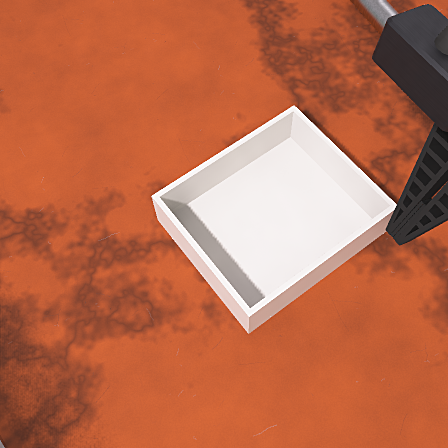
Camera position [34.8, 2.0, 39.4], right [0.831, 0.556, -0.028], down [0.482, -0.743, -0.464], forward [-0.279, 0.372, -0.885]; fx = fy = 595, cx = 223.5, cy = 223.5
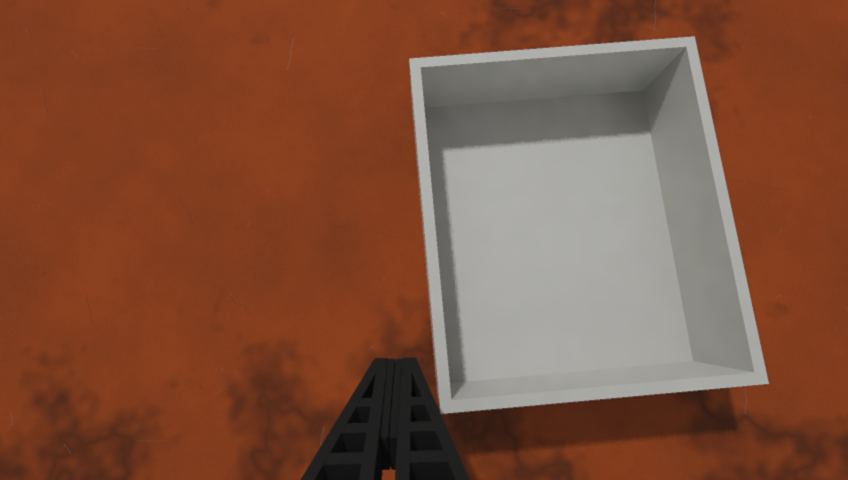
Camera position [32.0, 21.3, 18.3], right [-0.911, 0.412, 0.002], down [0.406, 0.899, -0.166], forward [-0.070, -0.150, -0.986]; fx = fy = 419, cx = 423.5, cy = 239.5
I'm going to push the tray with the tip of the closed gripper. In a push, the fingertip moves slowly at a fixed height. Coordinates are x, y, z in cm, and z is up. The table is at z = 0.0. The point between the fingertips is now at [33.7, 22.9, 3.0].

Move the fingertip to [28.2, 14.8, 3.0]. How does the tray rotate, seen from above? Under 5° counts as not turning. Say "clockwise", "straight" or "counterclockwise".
clockwise

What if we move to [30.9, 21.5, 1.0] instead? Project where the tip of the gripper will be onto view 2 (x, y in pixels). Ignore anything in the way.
[448, 303]

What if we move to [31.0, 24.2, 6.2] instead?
[498, 392]

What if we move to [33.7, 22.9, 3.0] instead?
[395, 372]

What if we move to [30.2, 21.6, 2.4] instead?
[468, 297]
